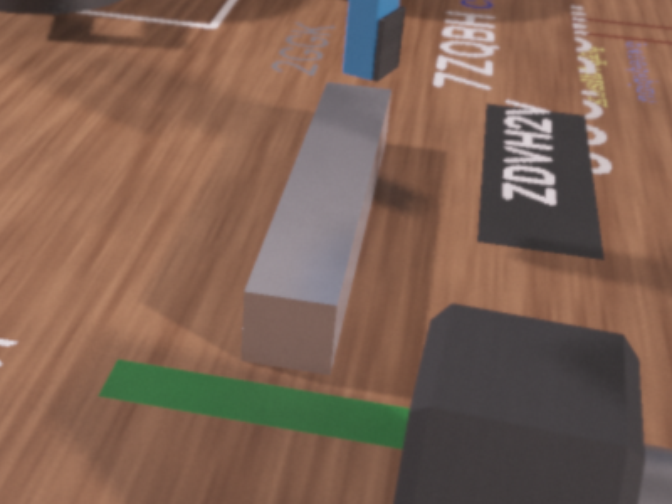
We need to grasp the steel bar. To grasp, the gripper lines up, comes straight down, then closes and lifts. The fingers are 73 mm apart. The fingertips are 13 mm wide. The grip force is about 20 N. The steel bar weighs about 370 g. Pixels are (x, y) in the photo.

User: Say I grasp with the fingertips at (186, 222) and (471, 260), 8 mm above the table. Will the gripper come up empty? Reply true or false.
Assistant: false
